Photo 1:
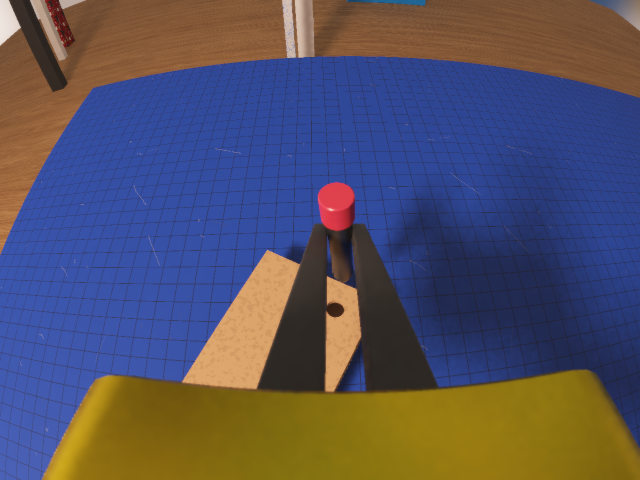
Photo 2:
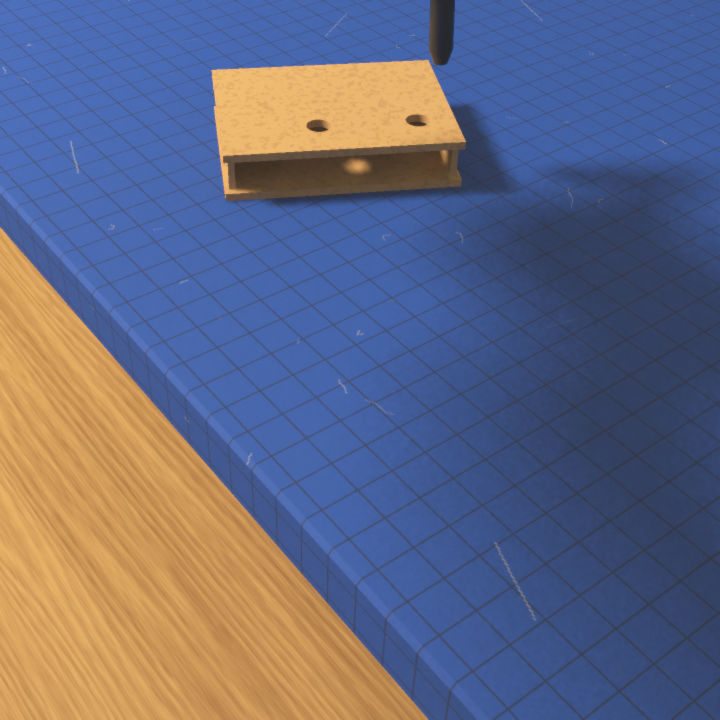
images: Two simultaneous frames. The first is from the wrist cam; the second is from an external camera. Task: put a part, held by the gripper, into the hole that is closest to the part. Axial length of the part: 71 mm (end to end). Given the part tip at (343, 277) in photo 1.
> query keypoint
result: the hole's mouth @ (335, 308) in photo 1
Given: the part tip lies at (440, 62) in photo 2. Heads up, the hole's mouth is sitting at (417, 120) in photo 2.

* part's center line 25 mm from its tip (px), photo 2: (442, 7)
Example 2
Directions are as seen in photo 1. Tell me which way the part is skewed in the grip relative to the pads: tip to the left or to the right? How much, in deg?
right, 4 deg
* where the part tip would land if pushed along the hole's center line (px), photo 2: (435, 119)
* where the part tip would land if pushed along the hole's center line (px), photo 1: (341, 297)
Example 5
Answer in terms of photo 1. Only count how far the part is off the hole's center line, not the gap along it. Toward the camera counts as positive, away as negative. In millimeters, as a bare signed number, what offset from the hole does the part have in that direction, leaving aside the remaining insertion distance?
-7.6
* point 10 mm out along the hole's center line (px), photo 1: (335, 302)
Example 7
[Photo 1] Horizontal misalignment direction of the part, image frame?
right
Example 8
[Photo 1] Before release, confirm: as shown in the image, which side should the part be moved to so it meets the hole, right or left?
Left
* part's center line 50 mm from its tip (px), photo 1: (338, 226)
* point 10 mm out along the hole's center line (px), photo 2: (419, 100)
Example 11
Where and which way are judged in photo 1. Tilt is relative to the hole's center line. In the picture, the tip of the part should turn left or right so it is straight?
left
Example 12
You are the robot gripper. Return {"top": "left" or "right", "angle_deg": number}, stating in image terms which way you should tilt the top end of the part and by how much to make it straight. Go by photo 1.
{"top": "right", "angle_deg": 4}
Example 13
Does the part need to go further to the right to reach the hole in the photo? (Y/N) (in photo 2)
N
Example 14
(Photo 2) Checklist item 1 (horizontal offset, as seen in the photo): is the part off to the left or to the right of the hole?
Right
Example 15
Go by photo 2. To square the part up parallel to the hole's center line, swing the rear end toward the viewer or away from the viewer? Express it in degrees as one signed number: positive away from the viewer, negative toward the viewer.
-3
